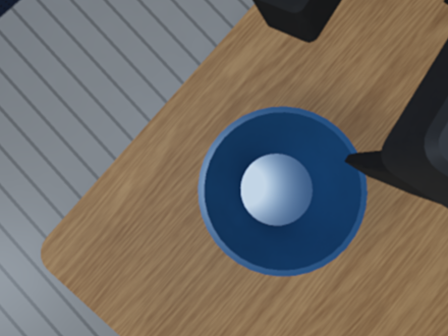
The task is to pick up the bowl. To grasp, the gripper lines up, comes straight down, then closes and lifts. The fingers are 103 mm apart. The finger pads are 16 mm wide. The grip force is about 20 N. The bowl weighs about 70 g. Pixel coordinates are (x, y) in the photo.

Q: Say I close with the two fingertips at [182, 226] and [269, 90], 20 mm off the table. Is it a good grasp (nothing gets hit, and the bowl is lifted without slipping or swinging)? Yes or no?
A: No
